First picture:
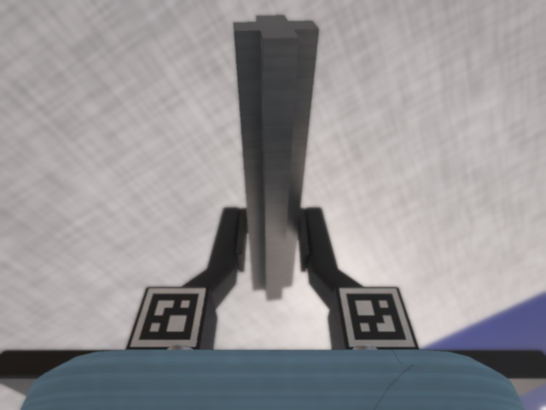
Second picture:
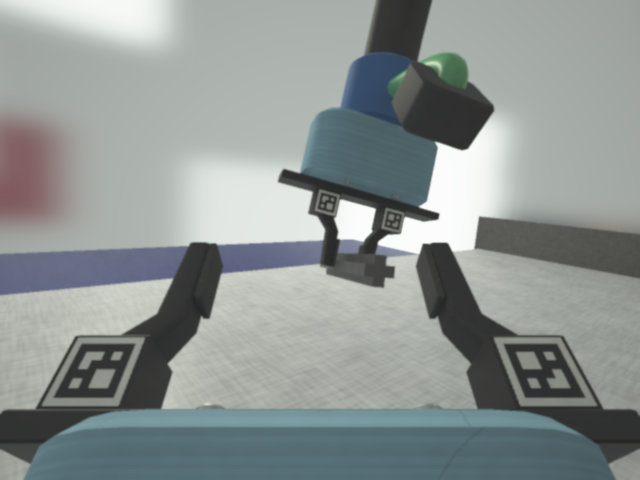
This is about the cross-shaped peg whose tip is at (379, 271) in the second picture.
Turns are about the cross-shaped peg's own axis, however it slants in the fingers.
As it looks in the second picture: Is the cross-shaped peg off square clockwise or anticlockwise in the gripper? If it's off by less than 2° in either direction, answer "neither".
anticlockwise
